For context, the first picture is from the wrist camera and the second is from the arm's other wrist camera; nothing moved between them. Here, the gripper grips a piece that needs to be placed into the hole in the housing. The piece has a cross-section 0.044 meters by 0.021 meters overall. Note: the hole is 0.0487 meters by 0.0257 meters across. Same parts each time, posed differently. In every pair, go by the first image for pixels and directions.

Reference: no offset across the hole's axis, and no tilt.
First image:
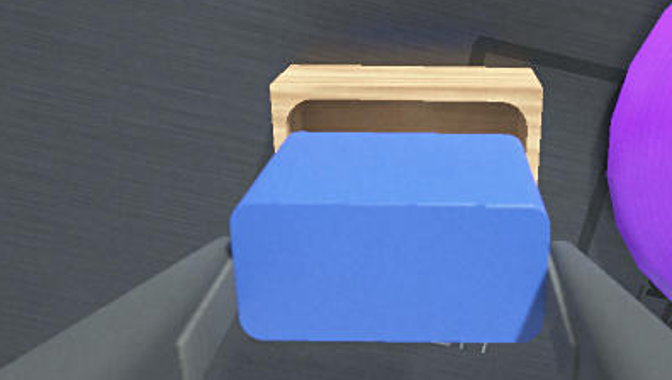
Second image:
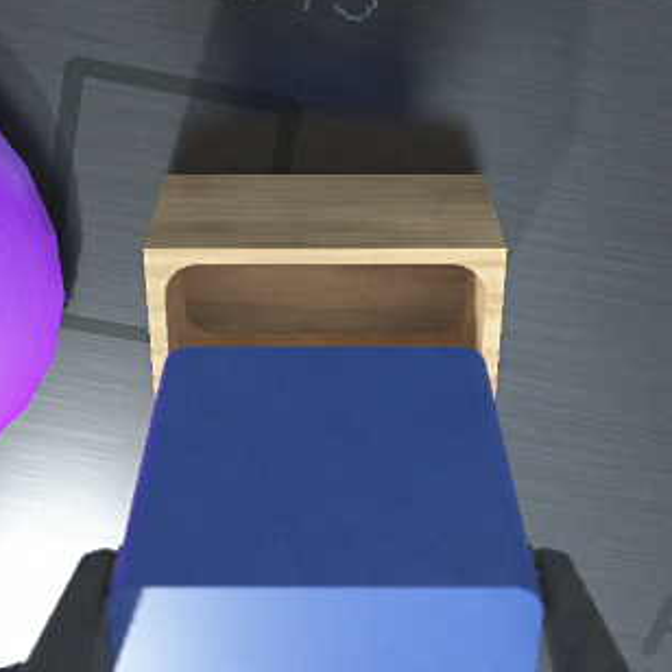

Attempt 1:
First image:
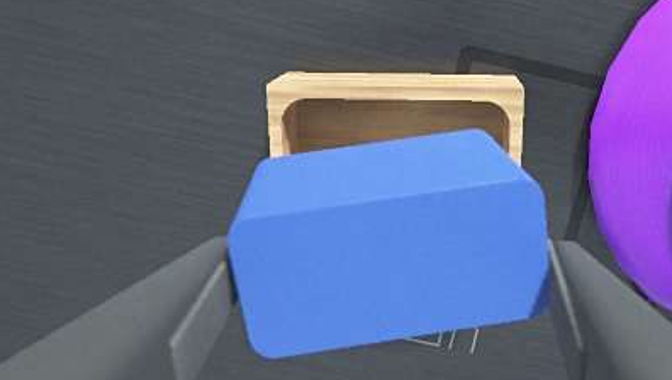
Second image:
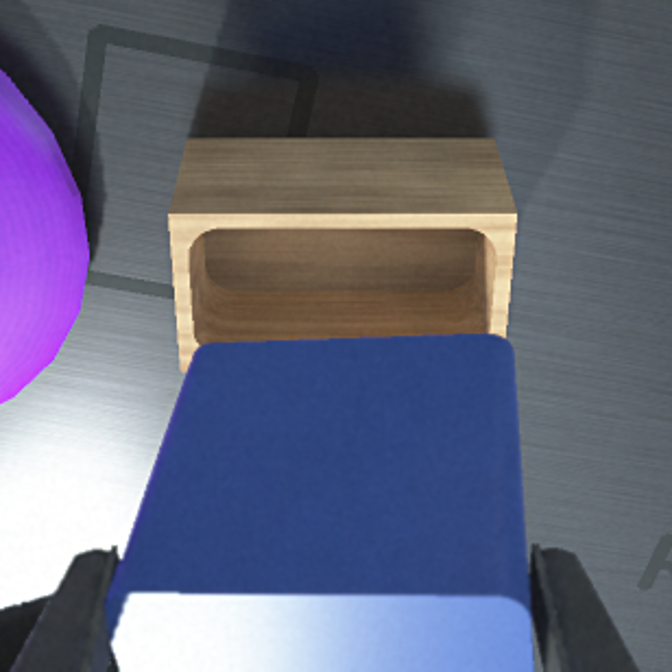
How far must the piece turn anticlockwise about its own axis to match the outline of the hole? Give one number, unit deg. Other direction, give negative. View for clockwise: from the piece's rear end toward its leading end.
-8

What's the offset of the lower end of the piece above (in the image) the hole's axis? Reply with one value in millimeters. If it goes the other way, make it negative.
-1.8
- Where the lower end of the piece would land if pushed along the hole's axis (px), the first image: [389, 168]
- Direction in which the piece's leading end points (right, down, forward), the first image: [-0.12, -0.37, 0.92]

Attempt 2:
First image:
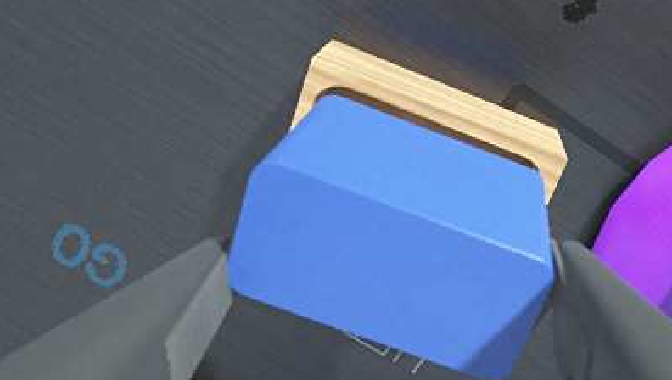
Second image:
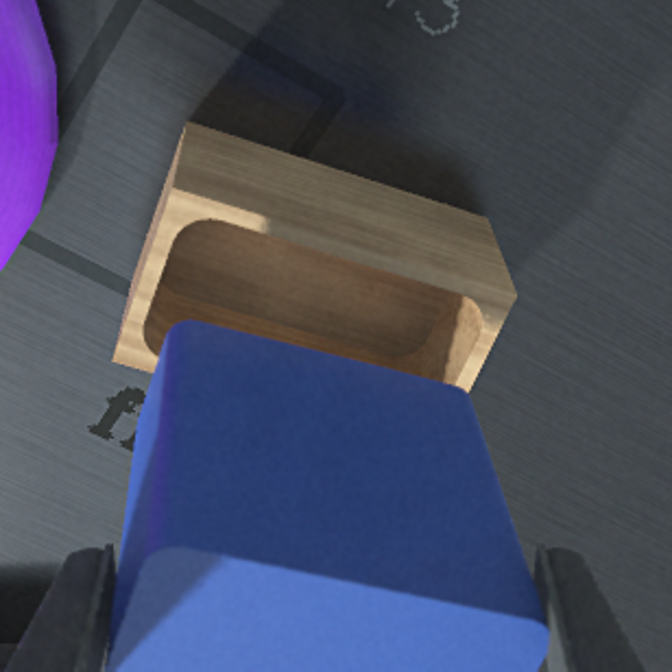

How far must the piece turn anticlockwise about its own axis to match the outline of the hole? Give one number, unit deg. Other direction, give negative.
-1

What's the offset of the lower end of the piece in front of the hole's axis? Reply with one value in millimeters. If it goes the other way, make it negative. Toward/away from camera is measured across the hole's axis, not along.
4.2
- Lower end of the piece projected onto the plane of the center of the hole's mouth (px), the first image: [422, 162]
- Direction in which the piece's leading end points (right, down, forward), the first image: [0.08, -0.45, 0.89]
